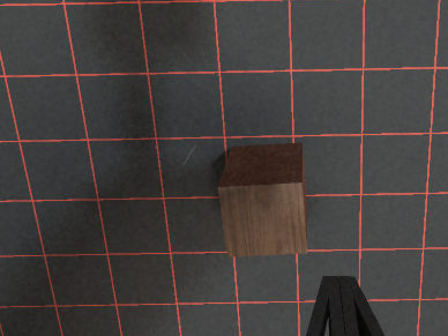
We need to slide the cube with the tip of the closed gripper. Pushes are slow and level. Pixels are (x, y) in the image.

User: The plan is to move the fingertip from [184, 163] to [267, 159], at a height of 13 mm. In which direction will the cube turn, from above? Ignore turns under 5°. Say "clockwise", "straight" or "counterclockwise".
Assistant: clockwise
